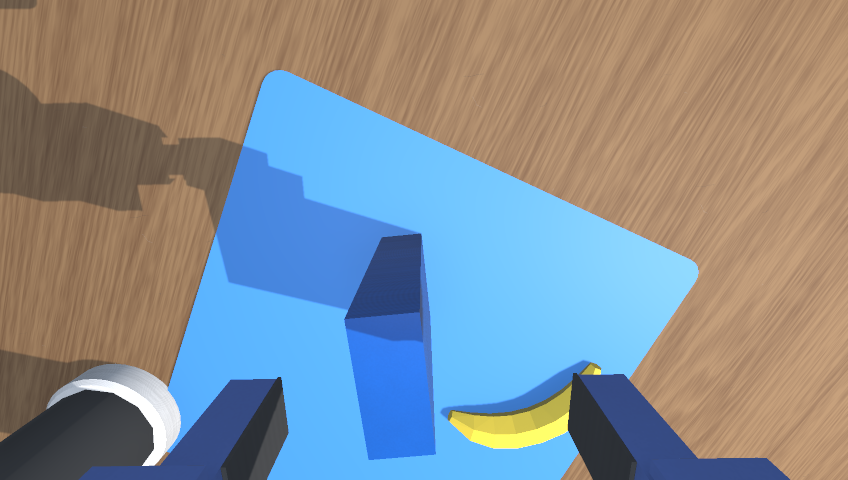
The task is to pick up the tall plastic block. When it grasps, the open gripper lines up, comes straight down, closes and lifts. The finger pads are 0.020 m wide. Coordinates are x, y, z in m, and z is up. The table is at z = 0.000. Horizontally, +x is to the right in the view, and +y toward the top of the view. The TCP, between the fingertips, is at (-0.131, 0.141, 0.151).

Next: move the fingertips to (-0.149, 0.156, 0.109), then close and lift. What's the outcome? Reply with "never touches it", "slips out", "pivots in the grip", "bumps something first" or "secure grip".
secure grip

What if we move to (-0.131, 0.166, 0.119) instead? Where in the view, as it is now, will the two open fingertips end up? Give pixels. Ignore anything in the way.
(311, 288) and (542, 284)

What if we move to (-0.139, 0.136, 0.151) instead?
(263, 420) and (544, 416)

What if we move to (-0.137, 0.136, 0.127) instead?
(295, 371) and (527, 368)

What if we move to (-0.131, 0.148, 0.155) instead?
(277, 395) and (578, 390)

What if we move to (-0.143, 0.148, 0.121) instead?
(282, 335) and (509, 332)

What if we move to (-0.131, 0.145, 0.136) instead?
(300, 363) and (553, 360)

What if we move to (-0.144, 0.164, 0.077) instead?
(311, 259) and (489, 257)

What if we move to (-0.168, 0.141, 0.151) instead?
(166, 405) and (450, 401)
